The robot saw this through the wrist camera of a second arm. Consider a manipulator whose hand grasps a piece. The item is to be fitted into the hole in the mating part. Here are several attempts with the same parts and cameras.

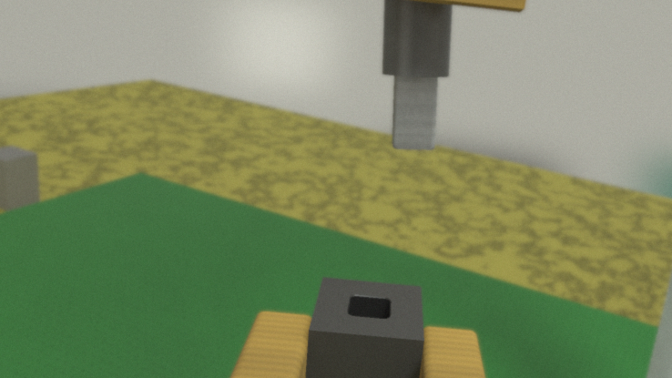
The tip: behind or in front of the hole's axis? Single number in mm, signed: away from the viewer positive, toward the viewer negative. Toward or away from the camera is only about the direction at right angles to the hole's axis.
-5.5
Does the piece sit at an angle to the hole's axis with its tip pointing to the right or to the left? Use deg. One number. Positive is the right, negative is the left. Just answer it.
4
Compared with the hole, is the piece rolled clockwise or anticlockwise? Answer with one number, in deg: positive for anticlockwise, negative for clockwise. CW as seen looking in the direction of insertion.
2
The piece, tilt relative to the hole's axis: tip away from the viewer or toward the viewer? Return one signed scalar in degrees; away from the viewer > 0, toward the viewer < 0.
-5
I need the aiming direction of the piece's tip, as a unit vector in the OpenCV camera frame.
[-0.04, 0.98, 0.21]

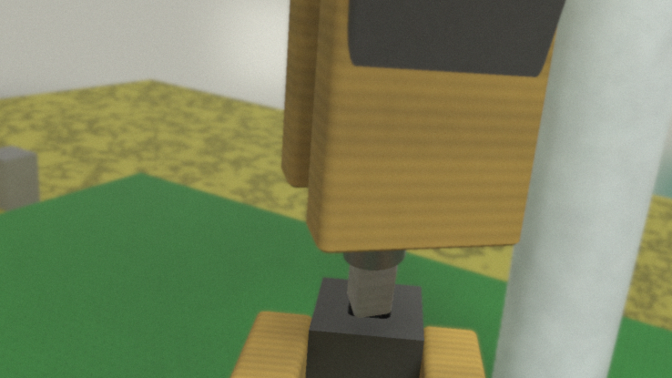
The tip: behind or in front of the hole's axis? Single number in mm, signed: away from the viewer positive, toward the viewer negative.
-4.8
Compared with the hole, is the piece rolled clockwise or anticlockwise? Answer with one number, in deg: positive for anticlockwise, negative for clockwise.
19
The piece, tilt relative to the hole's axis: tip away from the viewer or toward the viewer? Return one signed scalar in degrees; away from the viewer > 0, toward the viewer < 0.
15
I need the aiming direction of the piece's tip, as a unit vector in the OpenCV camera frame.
[-0.12, 0.83, 0.54]

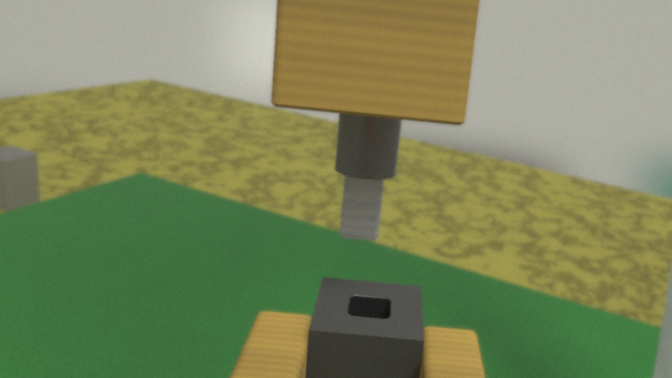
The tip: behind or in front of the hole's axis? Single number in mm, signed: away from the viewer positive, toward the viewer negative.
0.0
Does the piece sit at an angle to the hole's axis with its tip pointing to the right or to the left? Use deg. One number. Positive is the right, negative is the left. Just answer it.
0
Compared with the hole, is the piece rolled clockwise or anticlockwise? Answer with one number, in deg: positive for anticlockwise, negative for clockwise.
0
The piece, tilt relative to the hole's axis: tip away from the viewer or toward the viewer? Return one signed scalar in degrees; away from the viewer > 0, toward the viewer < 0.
0
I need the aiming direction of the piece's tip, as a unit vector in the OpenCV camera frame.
[-0.11, 0.95, 0.30]

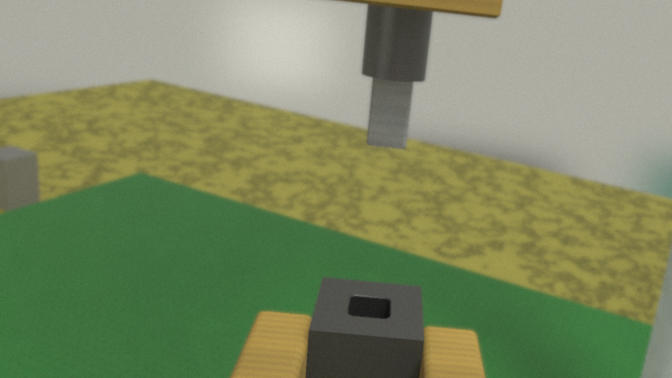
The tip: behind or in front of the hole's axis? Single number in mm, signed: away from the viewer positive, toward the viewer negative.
0.0
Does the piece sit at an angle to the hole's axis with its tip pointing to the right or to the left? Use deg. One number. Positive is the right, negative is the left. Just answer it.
0
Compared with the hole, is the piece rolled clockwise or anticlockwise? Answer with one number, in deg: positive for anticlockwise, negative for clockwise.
0
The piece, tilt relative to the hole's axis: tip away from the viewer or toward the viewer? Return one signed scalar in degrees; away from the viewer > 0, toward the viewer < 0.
0
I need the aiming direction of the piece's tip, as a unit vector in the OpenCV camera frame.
[-0.11, 0.95, 0.30]

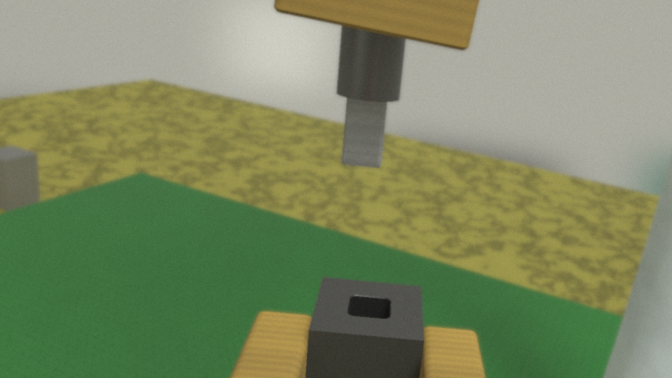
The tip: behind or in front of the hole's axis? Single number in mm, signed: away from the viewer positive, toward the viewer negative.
-0.1
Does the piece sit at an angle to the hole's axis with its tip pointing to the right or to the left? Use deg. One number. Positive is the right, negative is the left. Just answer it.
0
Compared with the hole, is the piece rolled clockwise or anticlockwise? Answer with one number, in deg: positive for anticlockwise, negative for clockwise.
0
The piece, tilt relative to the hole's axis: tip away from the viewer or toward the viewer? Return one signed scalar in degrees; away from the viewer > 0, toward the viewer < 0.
0
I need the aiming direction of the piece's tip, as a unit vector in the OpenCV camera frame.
[-0.11, 0.95, 0.30]

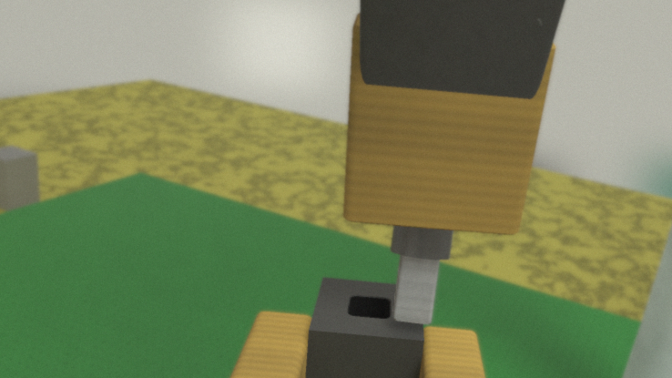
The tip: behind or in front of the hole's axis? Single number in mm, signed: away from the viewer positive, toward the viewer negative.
-5.1
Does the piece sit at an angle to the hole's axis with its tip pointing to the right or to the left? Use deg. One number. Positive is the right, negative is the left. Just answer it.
-1
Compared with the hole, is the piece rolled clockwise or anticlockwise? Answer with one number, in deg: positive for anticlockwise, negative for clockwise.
0
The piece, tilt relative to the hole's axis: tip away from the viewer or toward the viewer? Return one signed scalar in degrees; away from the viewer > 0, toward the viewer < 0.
-16
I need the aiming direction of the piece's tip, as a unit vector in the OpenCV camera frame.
[-0.13, 0.99, 0.03]

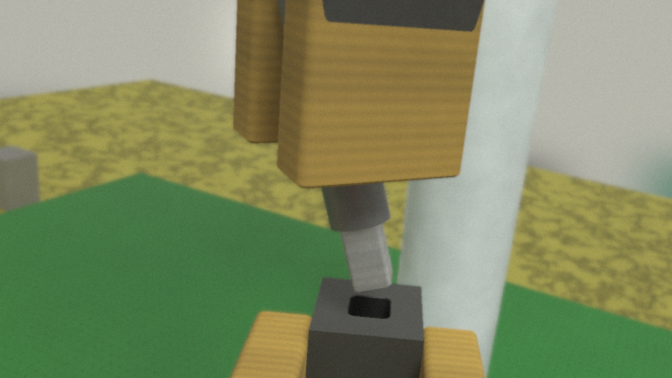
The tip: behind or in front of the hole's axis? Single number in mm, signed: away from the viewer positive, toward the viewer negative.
-3.7
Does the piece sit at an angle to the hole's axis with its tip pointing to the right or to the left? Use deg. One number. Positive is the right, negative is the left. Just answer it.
17
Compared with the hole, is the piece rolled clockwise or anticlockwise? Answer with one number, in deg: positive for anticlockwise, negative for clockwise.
-1
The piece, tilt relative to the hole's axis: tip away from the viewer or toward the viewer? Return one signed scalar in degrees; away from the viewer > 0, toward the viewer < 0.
-3
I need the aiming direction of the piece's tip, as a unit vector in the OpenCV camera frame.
[0.19, 0.95, 0.25]

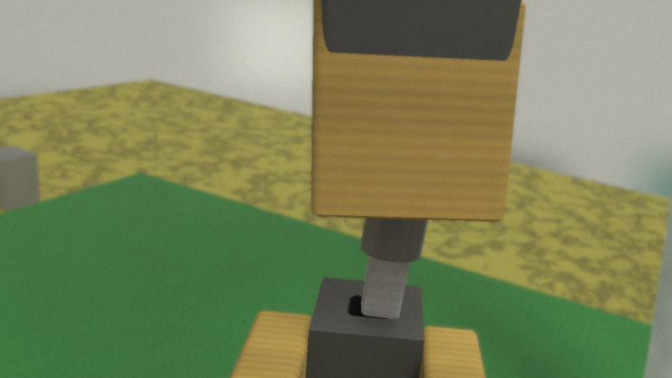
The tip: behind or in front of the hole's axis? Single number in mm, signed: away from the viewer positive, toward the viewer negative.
-4.3
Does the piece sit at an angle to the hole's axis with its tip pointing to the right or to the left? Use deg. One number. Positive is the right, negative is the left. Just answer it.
-4
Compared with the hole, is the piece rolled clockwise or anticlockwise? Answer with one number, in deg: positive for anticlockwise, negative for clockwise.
3
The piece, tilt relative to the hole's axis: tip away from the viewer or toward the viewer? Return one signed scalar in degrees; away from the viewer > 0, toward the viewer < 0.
2
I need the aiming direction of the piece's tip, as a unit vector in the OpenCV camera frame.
[-0.18, 0.93, 0.33]
